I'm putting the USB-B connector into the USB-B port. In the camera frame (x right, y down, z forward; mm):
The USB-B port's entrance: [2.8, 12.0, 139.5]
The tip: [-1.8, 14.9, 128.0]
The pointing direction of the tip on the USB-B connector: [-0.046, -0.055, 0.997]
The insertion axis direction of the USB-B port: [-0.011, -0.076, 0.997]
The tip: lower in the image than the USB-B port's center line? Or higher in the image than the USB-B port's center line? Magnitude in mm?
2.0 mm lower

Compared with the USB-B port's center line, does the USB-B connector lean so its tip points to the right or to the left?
Left

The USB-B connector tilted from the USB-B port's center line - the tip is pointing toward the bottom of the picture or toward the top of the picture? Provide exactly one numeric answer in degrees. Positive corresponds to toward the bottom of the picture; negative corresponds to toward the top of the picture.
1

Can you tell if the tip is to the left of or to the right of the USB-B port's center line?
Left
